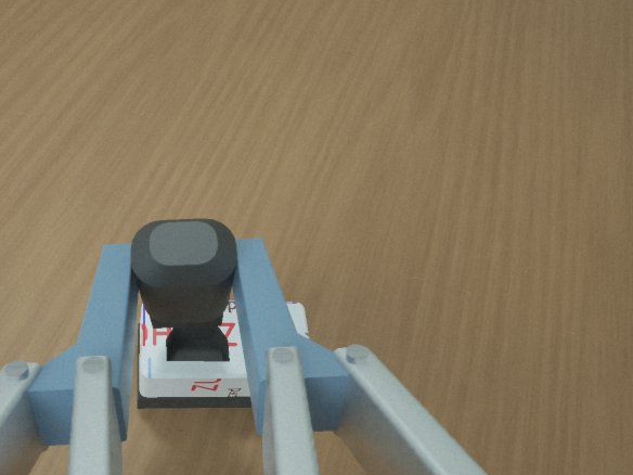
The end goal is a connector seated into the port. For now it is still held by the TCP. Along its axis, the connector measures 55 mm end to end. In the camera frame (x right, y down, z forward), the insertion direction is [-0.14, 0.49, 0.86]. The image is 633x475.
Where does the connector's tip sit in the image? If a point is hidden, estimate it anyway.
(186, 307)
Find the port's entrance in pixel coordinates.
(197, 342)
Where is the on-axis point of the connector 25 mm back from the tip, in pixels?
(185, 282)
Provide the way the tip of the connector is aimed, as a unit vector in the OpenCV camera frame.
[-0.02, 0.32, 0.95]
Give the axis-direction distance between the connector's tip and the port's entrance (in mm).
24.3
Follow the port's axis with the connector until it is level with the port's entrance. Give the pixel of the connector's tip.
(179, 336)
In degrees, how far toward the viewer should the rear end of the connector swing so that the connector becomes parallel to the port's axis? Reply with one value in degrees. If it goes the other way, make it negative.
-12
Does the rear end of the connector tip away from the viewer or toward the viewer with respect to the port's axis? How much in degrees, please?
12° toward
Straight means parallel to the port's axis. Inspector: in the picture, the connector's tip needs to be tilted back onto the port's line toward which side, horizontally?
Left
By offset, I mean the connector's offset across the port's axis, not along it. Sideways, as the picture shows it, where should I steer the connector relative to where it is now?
Further right
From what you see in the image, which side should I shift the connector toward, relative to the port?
The right
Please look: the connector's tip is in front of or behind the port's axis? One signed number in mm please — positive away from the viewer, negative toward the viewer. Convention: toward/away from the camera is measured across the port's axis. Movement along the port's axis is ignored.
+0.5
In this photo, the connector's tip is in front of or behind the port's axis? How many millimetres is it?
0.5 mm behind
